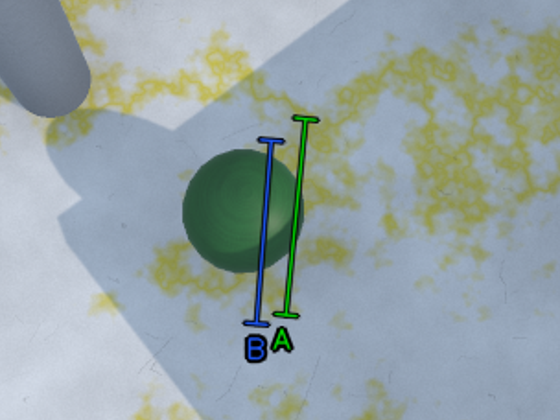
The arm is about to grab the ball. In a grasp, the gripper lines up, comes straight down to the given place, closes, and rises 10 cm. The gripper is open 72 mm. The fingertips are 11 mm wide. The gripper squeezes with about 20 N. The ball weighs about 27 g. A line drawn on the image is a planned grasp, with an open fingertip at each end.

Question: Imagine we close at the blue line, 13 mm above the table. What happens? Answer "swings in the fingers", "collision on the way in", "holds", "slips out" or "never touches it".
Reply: holds
